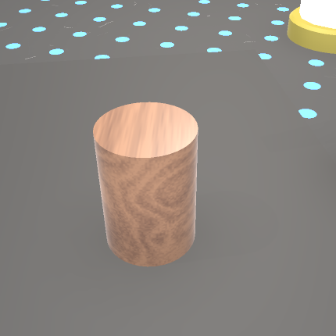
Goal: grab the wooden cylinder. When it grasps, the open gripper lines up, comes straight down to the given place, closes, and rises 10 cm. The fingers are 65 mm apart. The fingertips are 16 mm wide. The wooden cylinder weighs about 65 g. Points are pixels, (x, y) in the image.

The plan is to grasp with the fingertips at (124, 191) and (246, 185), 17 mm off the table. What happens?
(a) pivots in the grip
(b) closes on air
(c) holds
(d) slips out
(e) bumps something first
e
